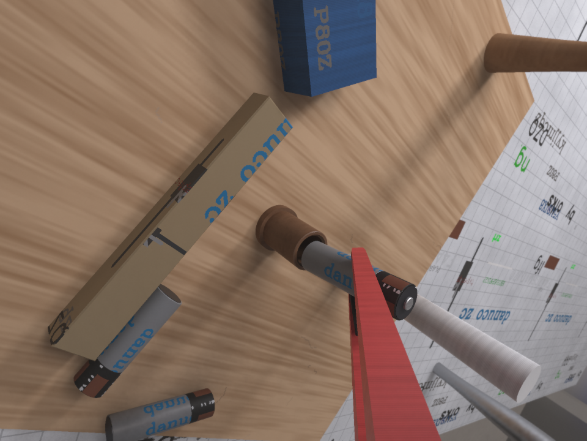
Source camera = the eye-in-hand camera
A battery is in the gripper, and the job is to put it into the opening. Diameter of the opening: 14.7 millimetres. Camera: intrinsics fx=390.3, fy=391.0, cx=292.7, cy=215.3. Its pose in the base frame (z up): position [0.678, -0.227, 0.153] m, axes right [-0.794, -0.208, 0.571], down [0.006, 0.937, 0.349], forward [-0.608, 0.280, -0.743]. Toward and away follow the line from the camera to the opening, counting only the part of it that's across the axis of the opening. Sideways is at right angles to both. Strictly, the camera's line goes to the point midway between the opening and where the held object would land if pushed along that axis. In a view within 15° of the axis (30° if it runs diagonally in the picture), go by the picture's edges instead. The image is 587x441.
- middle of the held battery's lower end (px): (312, 255)
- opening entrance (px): (311, 251)
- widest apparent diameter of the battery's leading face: 31 px
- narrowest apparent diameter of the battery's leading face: 20 px
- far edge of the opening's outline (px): (320, 257)
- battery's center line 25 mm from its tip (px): (354, 276)
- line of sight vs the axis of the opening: 47 degrees
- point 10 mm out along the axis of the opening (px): (325, 260)
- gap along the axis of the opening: 2.5 mm
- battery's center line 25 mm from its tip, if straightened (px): (350, 281)
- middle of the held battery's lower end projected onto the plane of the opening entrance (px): (309, 253)
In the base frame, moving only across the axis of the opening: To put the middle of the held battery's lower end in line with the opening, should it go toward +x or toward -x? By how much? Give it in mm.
-x, 0.9 mm
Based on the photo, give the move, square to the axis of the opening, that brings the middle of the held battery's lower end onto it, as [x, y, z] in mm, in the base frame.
[-0.9, -1.0, 0.0]
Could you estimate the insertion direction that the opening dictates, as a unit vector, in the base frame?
[0.00, 0.00, -1.00]
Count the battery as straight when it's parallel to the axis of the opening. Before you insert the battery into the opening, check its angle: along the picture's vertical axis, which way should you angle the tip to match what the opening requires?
Up
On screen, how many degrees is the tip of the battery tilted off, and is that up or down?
6°, down
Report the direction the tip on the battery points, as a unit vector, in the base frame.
[0.08, 0.09, -0.99]
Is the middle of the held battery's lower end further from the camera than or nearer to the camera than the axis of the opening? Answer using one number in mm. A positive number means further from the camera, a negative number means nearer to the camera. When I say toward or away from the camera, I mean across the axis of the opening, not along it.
-0.3
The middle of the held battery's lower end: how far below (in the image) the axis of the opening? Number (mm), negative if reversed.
1.3
